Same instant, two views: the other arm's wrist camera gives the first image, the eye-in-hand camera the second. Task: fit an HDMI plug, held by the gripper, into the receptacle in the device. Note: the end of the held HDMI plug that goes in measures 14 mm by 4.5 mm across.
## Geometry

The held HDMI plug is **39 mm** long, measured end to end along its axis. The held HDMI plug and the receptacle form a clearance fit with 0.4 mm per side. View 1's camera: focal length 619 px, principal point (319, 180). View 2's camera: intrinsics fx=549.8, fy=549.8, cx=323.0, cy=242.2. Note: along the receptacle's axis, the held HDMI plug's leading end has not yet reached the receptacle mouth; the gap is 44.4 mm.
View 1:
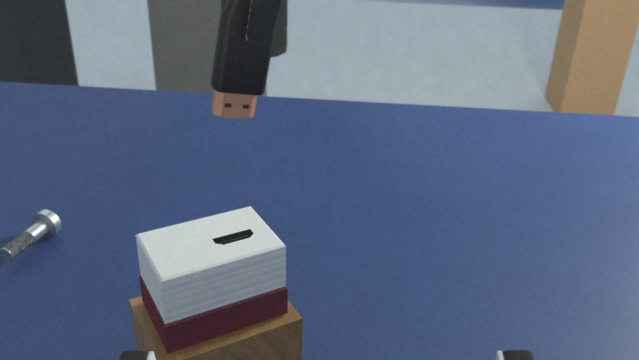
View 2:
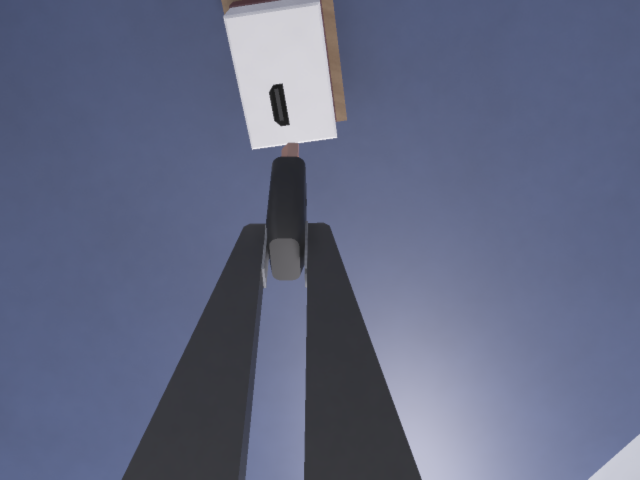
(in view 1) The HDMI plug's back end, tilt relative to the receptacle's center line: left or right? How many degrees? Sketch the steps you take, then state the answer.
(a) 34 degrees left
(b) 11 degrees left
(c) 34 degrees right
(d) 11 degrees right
Tip at (233, 115)
20 mm back along its center line: (242, 57)
If it were straight, that would be at (231, 57)
The difference has a component of 11.6 px right
At about 3.15 px/mm, that's 11.6 / 3.15 = 3.7 mm
Its back end leans asin(3.7 / 20) = 11° that way, so its tip points left
=> d
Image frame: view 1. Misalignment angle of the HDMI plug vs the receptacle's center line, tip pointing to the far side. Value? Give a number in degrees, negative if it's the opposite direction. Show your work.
If it were straight, the HDMI plug would be seen about 68° from end-on
It's seen about 70° from end-on
Its back end leans 70 - 68 = 2° to the far side, so its tip points to the near side
=> -2
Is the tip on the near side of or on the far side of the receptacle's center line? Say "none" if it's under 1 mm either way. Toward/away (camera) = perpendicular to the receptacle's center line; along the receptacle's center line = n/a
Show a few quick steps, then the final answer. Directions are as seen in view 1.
View 1: tip at (233, 115), receptacle at (234, 237)
View 2: tip at (290, 163), receptacle at (278, 105)
Let g be the gap along the axis, d the offset away from view 1's camera, and s the offset to the right in view 1
s ≈ 1.4 mm
In view 1 it looks 40.4 mm out along the axis: 0.84 g + 0.55 d = 40.4
In view 2 it looks 5.9 mm across the axis (right is positive): 1.0 d - 0.03 s = 5.9
Solving: g = 44.2 mm, d = 5.9 mm
=> Far side
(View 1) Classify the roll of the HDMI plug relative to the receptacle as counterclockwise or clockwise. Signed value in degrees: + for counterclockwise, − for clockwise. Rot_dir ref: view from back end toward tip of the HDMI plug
-7
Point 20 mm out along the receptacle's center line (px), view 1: (232, 188)
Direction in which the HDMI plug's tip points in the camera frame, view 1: [-0.20, 0.89, 0.40]
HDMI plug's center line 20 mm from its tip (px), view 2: (288, 208)
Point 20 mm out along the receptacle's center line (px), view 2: (275, 125)
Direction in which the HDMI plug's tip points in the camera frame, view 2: [-0.01, -0.67, 0.75]
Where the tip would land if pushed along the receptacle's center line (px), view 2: (295, 113)
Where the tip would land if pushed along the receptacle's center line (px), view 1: (237, 228)
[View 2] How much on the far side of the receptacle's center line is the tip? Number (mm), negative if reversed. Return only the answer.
1.9
